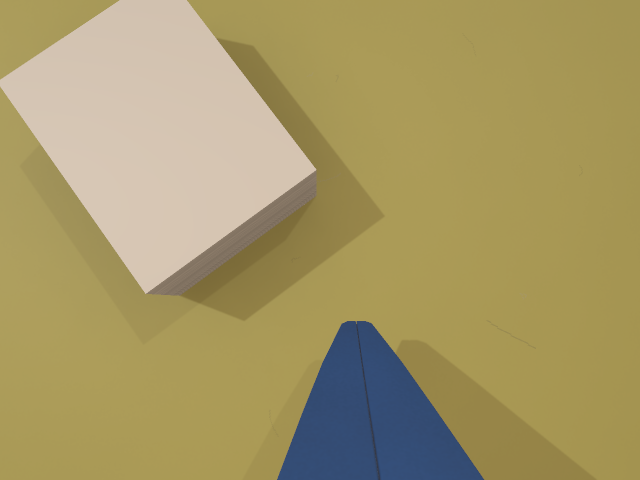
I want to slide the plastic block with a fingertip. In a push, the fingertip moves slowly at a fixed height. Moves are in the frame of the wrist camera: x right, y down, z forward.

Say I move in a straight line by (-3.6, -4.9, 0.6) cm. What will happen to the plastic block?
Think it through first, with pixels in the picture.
The push goes from (355, 327) to (217, 137).
In the picture, it goes mostly up.
The center of mass is at (172, 144). Projected to the push's height, it's at (162, 133).
The push's line passes right of the center of mass.
Pushing up, right of the center of mass, turns it counterclockwise.
Answer: It slides, and turns counterclockwise by about 10° (seen from above).
